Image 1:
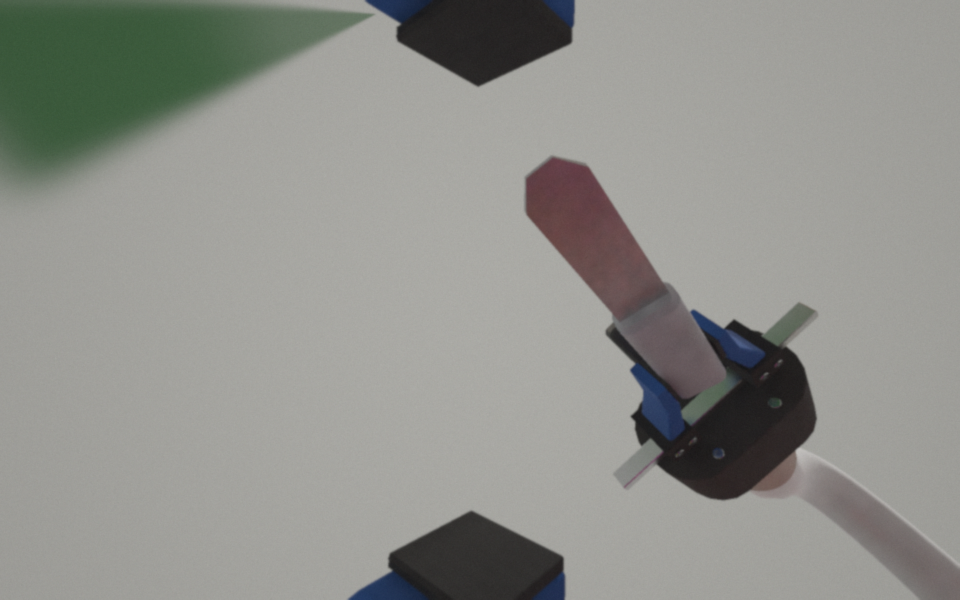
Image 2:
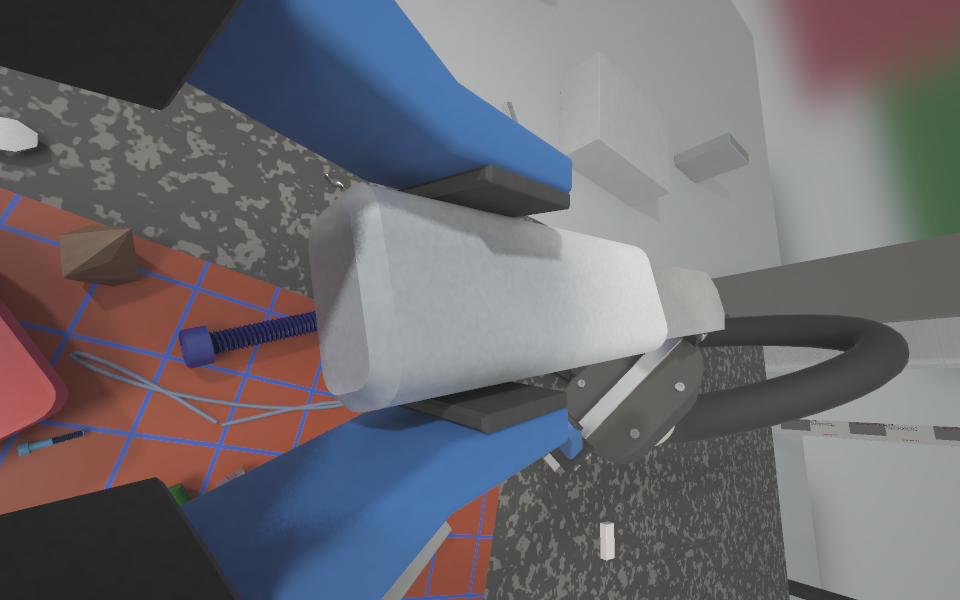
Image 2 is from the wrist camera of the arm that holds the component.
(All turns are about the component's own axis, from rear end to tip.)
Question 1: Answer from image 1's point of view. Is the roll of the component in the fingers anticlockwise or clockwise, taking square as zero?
clockwise
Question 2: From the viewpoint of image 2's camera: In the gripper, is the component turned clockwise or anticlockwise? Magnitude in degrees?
anticlockwise, 16°
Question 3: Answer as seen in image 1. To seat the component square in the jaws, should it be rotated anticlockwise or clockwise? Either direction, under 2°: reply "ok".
anticlockwise
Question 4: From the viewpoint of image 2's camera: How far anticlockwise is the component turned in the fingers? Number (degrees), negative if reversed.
16
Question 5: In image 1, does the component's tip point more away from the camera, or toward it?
toward
